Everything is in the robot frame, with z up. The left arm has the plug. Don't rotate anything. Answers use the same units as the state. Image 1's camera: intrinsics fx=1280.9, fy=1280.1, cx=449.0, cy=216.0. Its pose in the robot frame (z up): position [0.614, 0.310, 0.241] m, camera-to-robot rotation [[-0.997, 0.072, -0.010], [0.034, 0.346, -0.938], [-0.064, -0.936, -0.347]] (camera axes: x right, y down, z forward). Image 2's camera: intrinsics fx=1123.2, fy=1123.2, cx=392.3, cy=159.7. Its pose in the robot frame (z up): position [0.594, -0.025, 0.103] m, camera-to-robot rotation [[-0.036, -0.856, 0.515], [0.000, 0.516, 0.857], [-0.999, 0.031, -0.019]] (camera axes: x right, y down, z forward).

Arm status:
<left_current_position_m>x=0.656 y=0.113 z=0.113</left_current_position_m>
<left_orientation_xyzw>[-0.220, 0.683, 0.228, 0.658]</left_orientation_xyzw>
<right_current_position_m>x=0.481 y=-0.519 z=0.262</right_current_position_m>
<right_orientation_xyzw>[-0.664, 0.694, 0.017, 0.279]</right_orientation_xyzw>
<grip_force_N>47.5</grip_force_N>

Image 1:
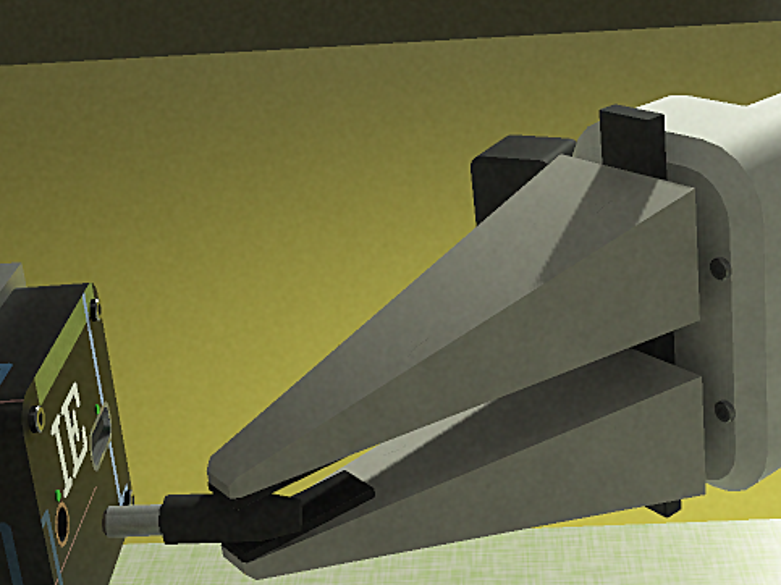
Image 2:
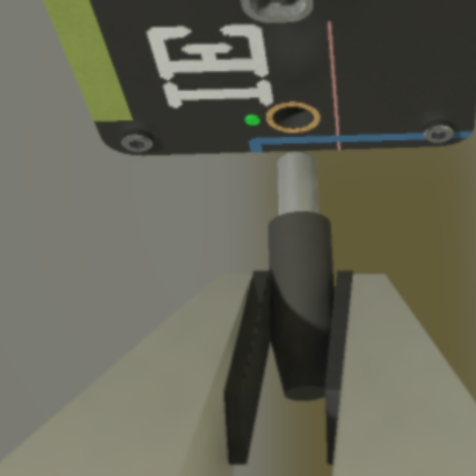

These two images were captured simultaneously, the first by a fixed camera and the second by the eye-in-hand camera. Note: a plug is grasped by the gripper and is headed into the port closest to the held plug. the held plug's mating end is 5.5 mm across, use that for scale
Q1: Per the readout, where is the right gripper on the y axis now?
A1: -0.519

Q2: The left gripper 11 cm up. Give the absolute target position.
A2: x=0.656 y=0.113 z=0.223

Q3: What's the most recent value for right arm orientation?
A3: [-0.664, 0.694, 0.017, 0.279]

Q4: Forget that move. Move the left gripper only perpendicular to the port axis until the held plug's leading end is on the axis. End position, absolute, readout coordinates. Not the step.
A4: x=0.656 y=0.114 z=0.114
